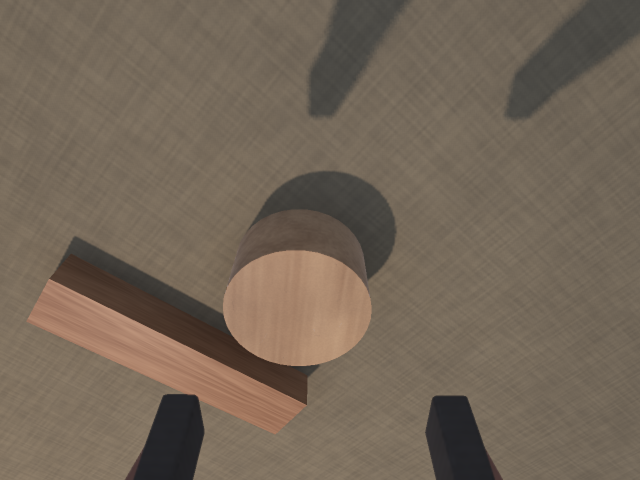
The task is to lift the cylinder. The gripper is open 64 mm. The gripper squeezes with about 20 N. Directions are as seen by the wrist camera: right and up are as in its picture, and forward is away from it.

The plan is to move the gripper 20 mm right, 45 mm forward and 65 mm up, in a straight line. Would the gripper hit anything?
No.
